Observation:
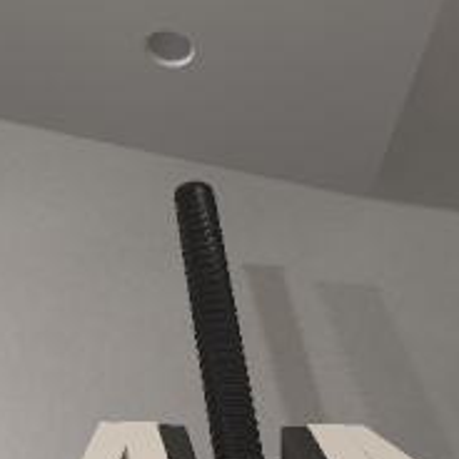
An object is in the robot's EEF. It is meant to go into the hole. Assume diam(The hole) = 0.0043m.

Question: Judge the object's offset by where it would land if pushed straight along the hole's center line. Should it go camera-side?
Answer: Yes.
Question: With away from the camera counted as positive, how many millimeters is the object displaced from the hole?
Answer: 6.7 mm
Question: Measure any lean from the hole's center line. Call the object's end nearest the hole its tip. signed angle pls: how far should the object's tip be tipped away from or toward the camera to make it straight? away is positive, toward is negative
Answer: -7°
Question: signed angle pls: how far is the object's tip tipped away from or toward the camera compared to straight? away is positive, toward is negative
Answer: +7°
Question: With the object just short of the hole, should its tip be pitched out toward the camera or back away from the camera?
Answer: Out toward the camera
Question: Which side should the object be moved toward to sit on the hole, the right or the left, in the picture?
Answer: left
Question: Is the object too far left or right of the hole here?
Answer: right
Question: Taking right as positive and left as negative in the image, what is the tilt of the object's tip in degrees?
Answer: -15°
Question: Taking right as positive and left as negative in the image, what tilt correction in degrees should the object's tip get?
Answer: 15°
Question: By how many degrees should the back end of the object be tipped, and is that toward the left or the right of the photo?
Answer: 15°, toward the left.
